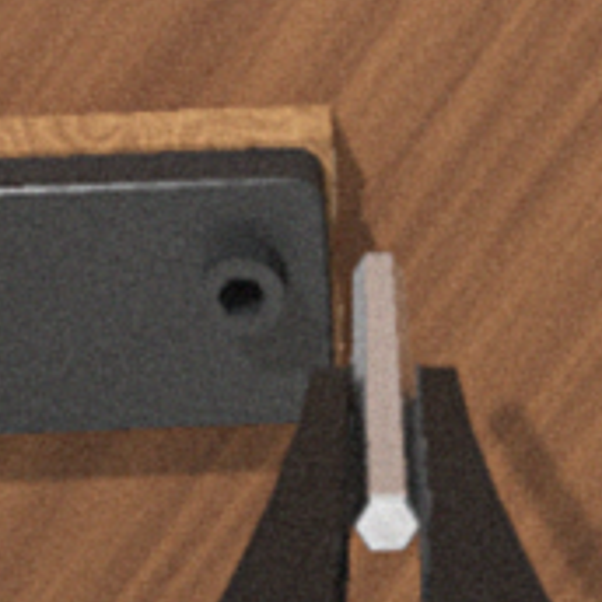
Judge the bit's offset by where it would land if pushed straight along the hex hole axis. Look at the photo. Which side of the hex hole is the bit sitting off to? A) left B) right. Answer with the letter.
B

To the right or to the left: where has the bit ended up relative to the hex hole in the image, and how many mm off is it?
To the right, 20.6 mm

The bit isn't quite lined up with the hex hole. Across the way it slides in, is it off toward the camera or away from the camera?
toward

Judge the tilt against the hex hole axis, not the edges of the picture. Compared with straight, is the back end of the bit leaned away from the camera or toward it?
Toward the camera

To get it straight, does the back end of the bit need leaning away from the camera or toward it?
Away from the camera

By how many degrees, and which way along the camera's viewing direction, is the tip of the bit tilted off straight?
5° away from the camera
